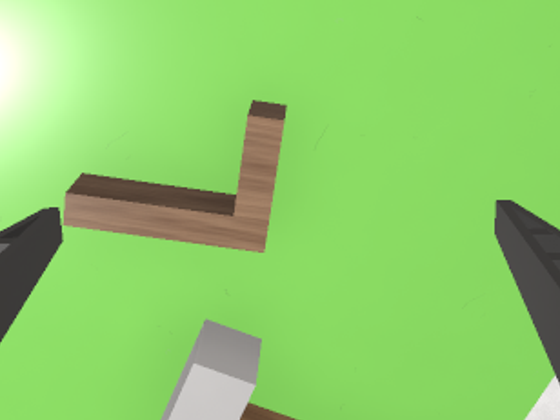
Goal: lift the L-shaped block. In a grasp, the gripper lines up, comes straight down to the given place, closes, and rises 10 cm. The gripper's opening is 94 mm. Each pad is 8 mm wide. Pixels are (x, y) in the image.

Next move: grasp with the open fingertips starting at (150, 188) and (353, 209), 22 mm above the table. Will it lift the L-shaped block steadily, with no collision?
No.
